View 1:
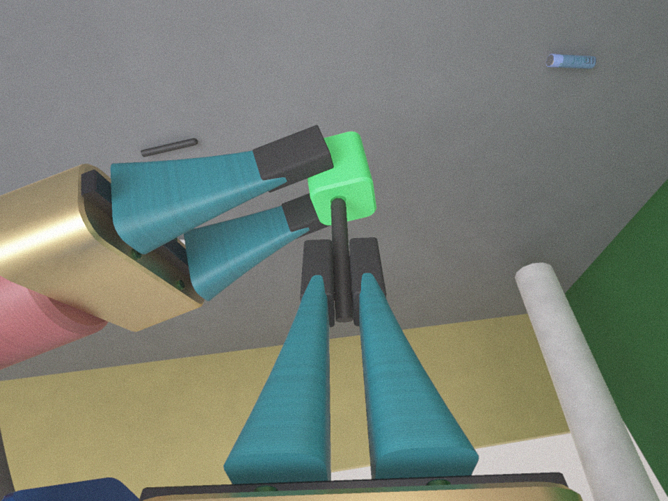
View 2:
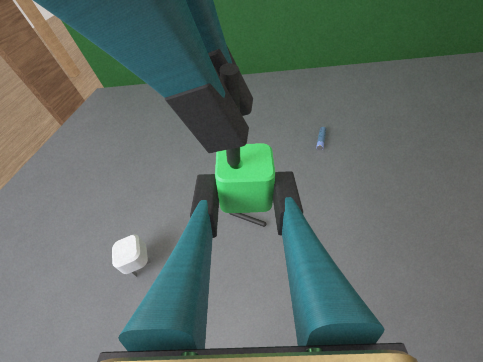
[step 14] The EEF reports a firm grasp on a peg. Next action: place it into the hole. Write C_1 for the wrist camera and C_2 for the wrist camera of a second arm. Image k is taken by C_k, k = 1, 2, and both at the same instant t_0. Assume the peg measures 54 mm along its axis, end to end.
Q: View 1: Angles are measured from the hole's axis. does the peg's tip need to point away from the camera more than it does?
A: yes
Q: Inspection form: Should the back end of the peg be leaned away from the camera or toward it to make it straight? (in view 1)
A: The back end should be leaned 2° toward the camera.
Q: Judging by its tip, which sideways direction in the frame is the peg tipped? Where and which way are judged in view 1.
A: Right
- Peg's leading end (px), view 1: (338, 199)
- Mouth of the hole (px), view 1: (338, 200)
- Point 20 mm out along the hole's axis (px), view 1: (346, 239)
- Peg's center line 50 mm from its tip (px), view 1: (343, 310)
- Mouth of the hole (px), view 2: (236, 164)
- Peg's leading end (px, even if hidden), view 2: (233, 163)
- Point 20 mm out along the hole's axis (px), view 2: (234, 132)
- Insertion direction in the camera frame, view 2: [0.03, 0.66, 0.75]
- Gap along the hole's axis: 0.2 mm
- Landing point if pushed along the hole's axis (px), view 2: (233, 164)
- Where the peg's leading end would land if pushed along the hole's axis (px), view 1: (338, 198)
